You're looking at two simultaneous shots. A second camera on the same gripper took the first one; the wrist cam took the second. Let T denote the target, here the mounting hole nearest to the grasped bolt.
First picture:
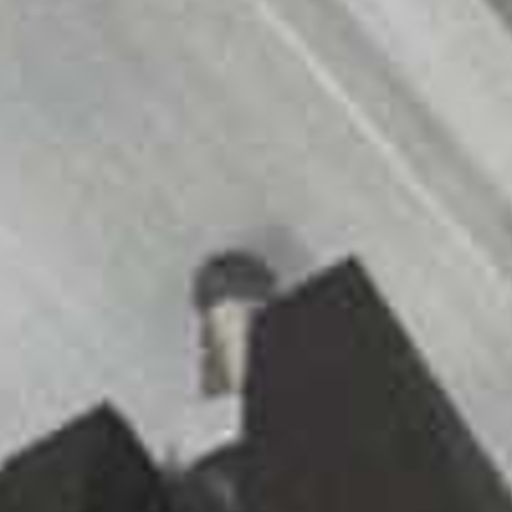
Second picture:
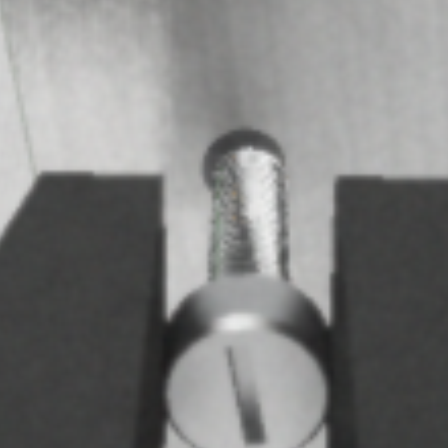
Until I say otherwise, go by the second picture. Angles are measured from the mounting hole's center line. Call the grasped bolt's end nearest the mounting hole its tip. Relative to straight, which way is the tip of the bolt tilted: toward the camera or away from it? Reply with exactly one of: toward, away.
away
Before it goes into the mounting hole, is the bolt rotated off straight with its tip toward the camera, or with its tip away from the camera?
It's rotated with its tip away from the camera.
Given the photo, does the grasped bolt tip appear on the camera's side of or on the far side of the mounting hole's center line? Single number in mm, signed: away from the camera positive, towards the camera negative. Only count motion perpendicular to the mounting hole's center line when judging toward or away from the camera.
-1
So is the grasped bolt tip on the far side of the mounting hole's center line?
no
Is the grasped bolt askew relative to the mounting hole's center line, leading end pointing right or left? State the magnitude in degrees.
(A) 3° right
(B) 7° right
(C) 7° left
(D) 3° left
B
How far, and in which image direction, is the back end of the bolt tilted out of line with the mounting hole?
7° to the left
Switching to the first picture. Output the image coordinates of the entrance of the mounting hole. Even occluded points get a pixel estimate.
(235, 291)
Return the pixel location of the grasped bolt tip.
(240, 333)
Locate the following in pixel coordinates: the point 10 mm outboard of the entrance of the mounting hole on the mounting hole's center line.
(219, 361)
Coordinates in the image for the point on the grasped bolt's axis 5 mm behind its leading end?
(242, 365)
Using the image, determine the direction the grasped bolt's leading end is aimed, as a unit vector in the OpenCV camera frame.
[-0.03, -0.30, 0.95]
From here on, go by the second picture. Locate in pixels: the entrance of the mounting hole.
(243, 166)
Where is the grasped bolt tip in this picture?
(249, 181)
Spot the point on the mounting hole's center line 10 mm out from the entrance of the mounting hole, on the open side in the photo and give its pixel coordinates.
(263, 239)
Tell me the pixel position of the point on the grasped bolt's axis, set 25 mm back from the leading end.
(246, 394)
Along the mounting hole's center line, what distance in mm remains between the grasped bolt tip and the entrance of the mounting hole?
4 mm
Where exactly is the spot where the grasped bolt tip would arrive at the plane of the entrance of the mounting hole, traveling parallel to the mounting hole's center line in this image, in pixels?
(241, 151)
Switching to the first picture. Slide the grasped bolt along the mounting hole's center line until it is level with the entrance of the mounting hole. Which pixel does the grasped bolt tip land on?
(246, 304)
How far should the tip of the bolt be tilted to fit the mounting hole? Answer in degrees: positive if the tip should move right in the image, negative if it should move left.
+6°
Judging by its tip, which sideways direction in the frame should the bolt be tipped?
Right
